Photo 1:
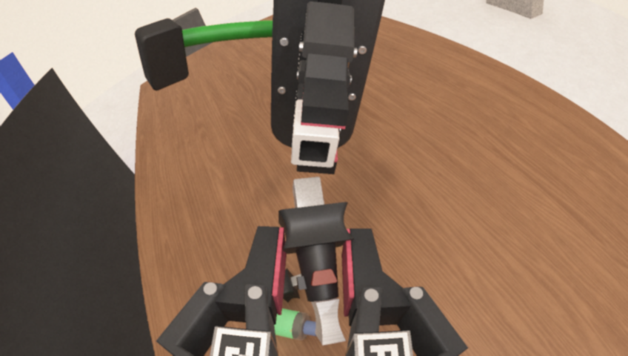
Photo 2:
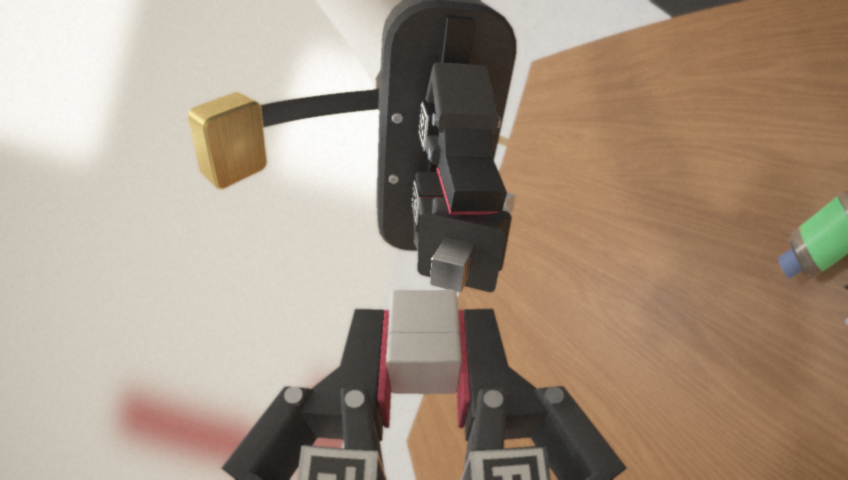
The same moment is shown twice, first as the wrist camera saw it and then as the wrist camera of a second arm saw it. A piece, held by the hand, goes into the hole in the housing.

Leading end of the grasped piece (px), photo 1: x=305, y=181
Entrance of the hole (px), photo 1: x=314, y=151
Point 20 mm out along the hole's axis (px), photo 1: x=313, y=189
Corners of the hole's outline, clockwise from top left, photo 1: x=300, y=139, x=330, y=142, x=326, y=162, x=298, y=160
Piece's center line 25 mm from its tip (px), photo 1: x=314, y=241
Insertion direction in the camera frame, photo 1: [0.02, -0.77, 0.64]
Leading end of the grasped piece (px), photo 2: x=446, y=276
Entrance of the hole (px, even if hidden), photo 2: x=423, y=309
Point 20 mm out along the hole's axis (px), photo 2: x=423, y=261
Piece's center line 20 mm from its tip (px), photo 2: x=463, y=245
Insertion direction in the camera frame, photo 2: [0.00, 0.67, -0.74]
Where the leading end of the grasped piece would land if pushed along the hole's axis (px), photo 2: x=447, y=303
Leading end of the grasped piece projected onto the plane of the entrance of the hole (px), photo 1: x=306, y=162
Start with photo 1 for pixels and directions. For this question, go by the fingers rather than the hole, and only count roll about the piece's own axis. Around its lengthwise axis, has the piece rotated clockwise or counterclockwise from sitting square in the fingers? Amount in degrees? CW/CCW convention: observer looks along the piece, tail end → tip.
6° clockwise
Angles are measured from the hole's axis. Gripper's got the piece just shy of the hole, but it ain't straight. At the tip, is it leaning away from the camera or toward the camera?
Toward
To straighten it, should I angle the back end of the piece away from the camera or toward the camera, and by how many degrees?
Toward the camera, 21 degrees
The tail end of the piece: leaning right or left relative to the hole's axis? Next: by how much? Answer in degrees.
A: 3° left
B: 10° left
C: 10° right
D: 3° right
C
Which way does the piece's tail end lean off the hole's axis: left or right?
Right
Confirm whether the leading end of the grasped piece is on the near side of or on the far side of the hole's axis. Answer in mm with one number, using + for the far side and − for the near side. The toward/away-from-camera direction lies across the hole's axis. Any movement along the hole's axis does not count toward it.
+7
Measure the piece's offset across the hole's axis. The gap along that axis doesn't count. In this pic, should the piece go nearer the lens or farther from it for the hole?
Nearer
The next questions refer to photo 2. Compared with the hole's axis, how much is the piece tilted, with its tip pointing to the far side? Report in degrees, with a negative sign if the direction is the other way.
-13
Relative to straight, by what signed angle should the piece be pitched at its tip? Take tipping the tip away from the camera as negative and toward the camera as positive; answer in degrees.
-13°
